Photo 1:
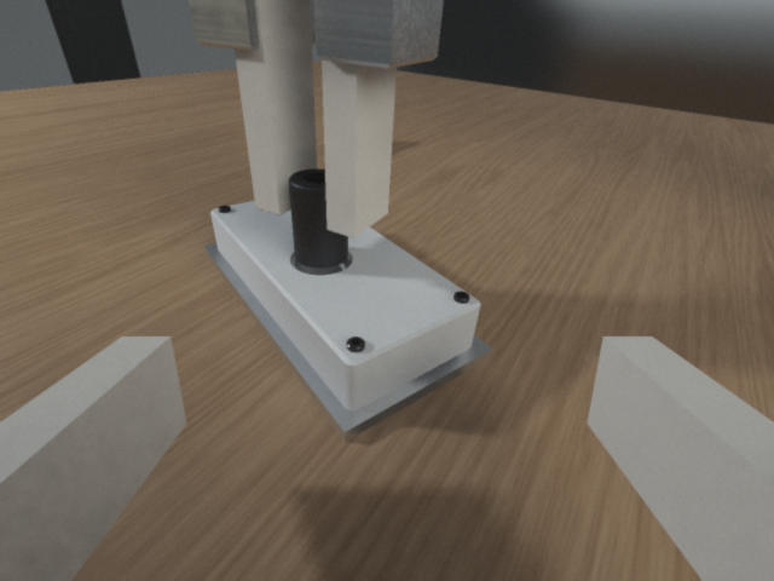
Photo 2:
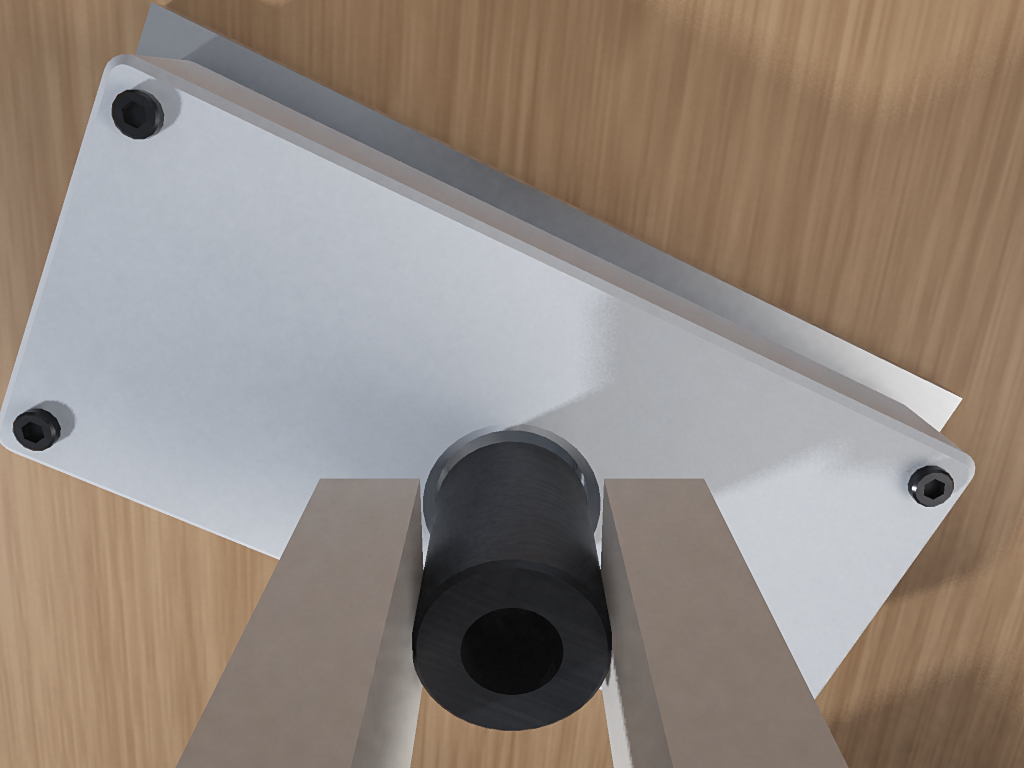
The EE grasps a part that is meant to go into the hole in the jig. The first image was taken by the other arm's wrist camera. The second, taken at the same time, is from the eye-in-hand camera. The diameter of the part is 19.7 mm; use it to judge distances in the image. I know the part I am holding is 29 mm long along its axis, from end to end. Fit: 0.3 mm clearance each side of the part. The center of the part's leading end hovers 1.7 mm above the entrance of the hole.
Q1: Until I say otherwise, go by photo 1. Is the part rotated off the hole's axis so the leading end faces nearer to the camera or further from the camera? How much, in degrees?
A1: 0 degrees
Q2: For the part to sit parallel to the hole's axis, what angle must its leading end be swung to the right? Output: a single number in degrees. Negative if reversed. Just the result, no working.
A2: 0
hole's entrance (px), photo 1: [321, 258]
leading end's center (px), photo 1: [321, 254]
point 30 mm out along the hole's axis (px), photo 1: [318, 180]
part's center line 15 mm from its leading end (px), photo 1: [320, 217]
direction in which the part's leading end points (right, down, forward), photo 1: [-0.05, 0.82, 0.57]
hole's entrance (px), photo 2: [511, 506]
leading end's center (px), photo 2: [512, 512]
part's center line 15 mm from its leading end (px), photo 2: [512, 574]
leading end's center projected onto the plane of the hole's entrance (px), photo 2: [512, 506]
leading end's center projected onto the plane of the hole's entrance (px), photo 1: [321, 258]
